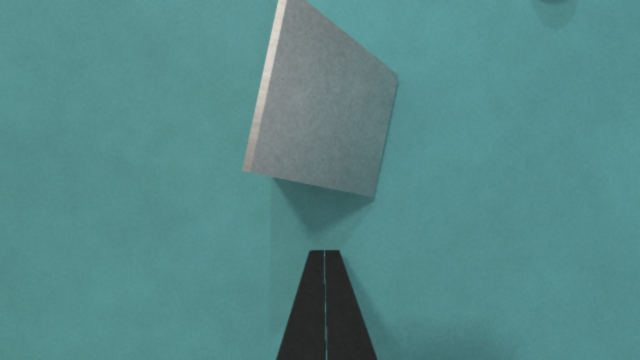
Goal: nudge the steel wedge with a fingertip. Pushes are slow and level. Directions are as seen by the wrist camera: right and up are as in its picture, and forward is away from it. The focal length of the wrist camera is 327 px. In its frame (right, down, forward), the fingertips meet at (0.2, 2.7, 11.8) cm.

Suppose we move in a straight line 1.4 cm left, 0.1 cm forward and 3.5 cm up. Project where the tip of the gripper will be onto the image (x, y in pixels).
(286, 158)

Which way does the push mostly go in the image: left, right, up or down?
up

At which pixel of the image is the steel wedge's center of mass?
(318, 114)

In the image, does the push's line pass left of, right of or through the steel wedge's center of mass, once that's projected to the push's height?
Left of it

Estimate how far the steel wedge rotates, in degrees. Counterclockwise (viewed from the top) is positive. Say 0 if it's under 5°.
-12

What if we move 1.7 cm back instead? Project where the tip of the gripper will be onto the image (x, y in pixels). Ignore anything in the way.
(325, 269)

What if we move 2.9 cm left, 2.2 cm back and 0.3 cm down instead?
(226, 283)

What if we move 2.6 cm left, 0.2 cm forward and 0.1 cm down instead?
(254, 258)

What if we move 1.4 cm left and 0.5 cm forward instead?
(288, 253)
